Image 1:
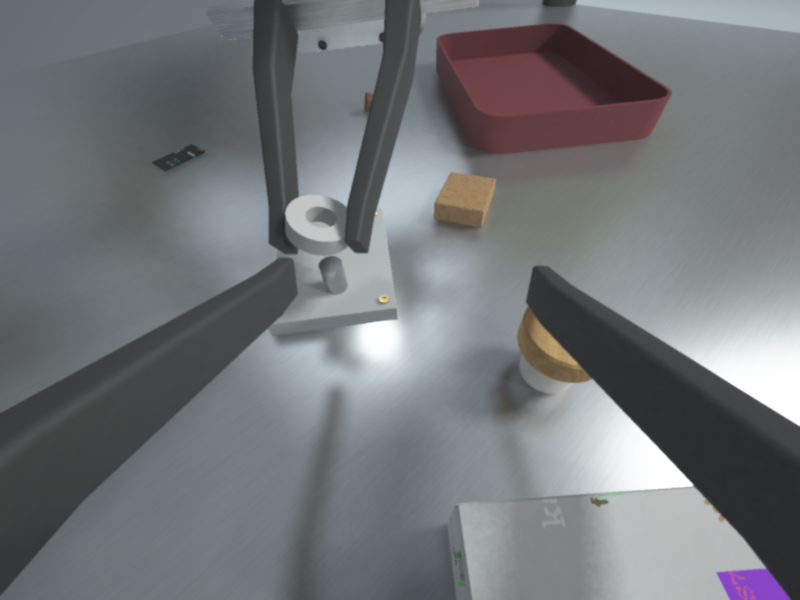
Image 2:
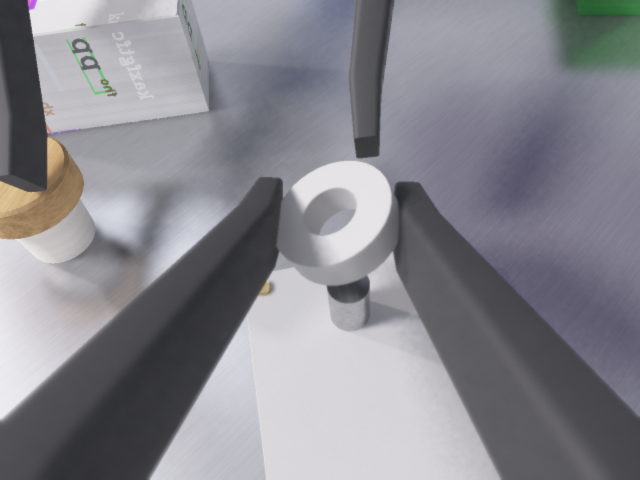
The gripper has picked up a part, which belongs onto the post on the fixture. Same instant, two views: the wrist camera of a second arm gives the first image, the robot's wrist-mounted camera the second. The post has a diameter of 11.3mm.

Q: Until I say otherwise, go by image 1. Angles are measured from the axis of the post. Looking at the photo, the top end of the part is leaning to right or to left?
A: right
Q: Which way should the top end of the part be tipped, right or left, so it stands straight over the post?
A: It should be tipped left.
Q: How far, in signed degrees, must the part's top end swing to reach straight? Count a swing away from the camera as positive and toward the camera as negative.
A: +9°
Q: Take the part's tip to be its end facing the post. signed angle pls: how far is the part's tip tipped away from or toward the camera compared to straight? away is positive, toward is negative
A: +9°
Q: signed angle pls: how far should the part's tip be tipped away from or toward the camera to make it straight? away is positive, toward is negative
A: -9°
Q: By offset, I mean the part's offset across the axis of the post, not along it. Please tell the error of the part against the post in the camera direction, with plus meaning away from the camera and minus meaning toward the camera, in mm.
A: -1.5 mm
